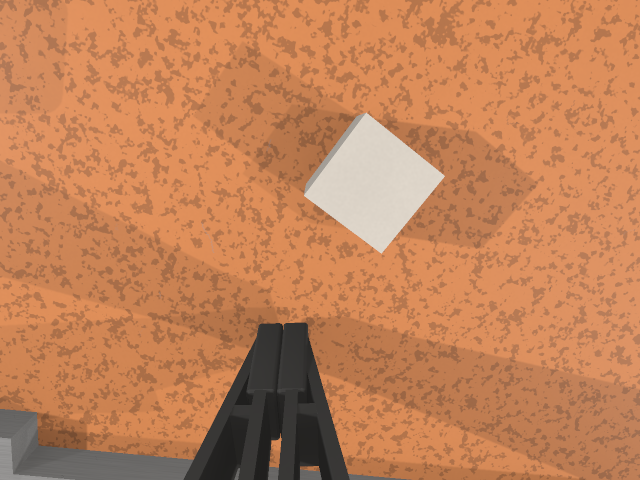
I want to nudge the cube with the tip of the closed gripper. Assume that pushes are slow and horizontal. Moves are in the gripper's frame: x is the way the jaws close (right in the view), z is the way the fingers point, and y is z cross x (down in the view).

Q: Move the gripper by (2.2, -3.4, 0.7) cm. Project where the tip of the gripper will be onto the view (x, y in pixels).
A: (365, 217)

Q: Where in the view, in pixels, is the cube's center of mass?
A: (368, 180)

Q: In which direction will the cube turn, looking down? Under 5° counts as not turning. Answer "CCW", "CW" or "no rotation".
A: CCW

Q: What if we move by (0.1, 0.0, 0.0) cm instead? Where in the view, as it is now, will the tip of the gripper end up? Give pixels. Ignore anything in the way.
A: (287, 345)
